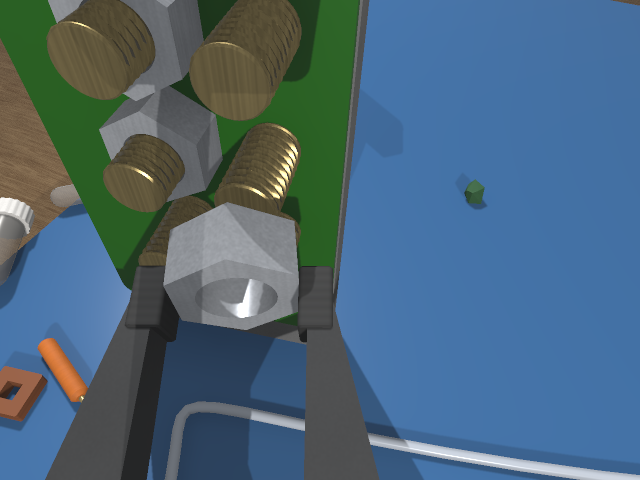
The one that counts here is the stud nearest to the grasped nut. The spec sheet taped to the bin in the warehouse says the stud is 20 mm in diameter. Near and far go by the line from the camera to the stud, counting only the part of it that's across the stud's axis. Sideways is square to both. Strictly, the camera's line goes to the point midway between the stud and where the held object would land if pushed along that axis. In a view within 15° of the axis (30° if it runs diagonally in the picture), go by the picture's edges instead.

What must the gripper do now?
Tilt the grasped nut's back end 18° left, pivoting on its leading end. Move the grasped nut 2.1 mm left. Then guide it straight on.

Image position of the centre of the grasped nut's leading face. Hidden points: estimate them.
(237, 244)

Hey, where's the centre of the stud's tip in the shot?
(244, 210)

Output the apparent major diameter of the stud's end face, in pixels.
62 px

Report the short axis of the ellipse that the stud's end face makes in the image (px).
40 px

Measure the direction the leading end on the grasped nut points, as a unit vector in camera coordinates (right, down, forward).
[-0.09, -0.81, 0.58]

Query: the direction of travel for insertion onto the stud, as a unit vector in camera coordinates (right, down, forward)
[0.21, -0.73, 0.65]

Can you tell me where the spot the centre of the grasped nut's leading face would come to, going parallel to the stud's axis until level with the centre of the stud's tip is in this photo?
(251, 212)

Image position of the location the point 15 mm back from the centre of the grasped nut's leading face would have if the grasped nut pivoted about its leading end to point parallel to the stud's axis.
(218, 288)
